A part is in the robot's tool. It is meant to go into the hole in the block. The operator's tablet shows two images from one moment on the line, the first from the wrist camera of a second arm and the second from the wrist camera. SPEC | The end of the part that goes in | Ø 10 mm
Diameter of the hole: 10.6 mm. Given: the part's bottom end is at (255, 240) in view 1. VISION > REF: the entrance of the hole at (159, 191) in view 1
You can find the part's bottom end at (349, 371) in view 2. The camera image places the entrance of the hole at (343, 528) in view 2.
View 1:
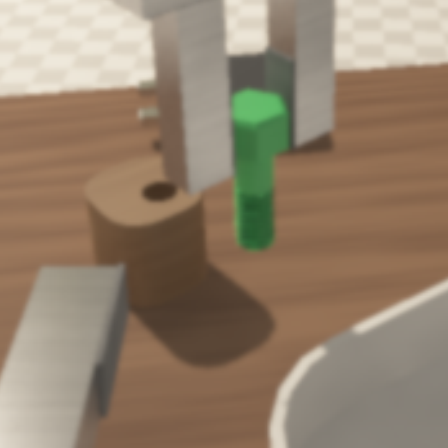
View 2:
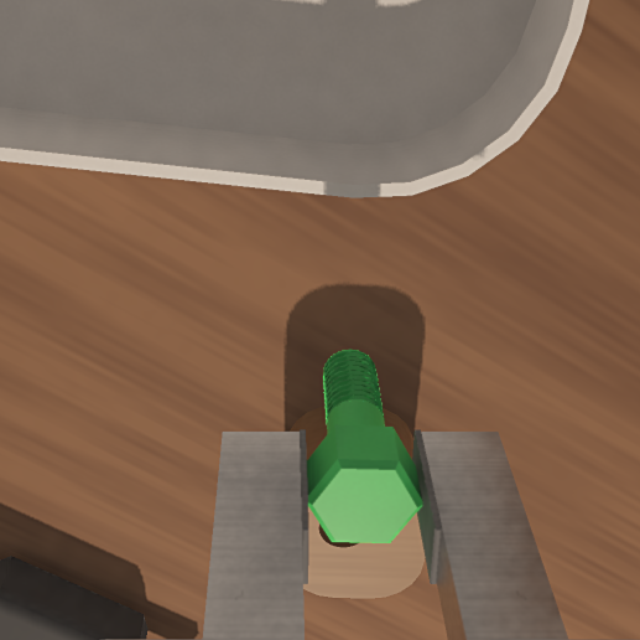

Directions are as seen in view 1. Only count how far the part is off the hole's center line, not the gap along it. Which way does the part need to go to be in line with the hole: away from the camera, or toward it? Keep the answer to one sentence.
It needs to go away from the camera.
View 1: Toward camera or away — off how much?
35 mm toward the camera.
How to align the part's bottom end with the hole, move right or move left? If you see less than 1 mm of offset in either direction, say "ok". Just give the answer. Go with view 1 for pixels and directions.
Left
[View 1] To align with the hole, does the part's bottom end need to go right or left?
Left
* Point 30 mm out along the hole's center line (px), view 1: (151, 99)
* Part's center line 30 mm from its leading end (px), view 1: (252, 138)
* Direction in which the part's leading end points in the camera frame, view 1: [0.01, 0.85, 0.52]
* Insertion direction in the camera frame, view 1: [0.01, 0.85, 0.52]
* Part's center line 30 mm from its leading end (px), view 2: (360, 470)
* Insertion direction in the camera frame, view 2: [0.00, -0.45, 0.89]
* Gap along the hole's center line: 7 mm
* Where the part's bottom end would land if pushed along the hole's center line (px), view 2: (347, 351)
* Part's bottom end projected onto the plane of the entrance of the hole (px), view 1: (256, 263)
